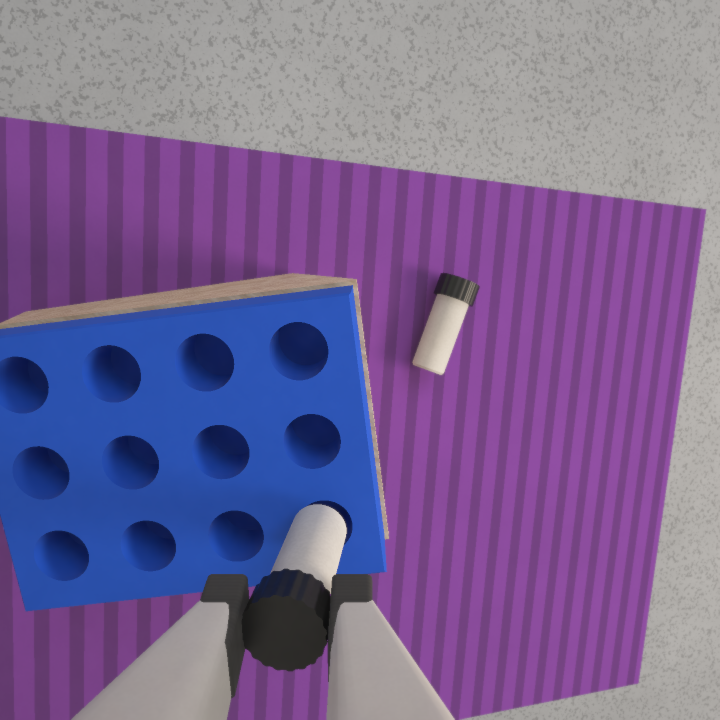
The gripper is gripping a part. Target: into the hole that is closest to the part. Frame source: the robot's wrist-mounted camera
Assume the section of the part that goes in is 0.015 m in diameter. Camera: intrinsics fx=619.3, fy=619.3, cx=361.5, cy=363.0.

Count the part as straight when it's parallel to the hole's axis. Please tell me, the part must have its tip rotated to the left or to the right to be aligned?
To the left.
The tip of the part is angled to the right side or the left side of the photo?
It is angled to the right side.
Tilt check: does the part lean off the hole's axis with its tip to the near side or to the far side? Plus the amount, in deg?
4.1° to the near side
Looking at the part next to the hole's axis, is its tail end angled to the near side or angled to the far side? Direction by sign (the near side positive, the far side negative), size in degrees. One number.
-4.1
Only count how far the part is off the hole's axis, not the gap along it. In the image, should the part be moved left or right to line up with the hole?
Right
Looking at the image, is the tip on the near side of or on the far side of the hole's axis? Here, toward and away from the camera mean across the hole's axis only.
near side
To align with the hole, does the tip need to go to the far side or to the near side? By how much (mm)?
0.8 mm to the far side
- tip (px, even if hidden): [320, 527]
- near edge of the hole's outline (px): [328, 500]
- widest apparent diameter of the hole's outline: 56 px
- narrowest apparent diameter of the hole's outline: 51 px
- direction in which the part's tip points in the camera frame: [0.11, -0.26, 0.96]
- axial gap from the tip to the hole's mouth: 2.4 mm
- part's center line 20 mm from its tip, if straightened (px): [314, 565]
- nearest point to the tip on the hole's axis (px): [324, 530]
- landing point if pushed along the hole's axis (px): [320, 523]
